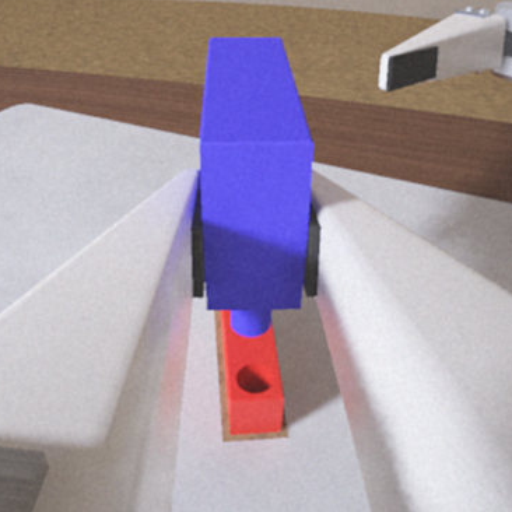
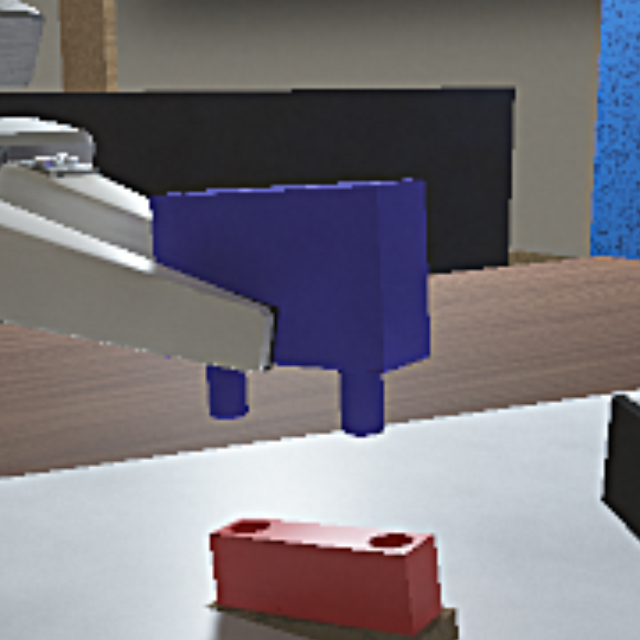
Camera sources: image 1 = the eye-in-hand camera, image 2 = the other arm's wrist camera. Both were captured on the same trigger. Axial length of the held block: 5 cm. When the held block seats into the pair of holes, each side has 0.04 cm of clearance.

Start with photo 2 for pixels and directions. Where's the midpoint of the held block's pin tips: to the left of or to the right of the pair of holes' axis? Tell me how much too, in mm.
2.4 mm left

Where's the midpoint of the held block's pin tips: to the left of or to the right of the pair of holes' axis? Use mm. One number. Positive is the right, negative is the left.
-2.4

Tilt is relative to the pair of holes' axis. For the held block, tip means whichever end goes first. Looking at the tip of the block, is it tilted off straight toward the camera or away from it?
Away

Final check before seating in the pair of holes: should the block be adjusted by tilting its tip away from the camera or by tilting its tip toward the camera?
It should be adjusted by tilting its tip 1.7° toward the camera.

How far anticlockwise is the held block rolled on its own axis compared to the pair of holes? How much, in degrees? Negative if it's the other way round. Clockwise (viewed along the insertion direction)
-3.5

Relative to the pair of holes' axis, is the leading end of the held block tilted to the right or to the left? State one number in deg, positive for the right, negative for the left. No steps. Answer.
-3.2

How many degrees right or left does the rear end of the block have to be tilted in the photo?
3.2° left.

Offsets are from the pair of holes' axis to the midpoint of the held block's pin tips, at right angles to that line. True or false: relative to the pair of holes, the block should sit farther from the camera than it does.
False

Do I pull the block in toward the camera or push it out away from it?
Pull it in toward the camera, 2.6 mm.
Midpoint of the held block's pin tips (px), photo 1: x=248, y=273
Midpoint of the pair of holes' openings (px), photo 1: x=248, y=327
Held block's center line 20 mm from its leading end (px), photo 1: x=249, y=203
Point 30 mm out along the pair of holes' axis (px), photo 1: x=251, y=244
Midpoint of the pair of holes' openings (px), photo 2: x=316, y=533
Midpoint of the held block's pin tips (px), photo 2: x=292, y=423
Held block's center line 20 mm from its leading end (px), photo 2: x=287, y=330
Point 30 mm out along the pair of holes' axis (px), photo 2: x=301, y=396
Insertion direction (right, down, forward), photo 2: [0.12, 0.98, 0.14]
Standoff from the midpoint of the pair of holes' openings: 23.9 mm
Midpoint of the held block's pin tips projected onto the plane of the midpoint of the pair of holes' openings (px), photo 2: x=305, y=531
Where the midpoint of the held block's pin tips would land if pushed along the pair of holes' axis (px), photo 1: x=246, y=336
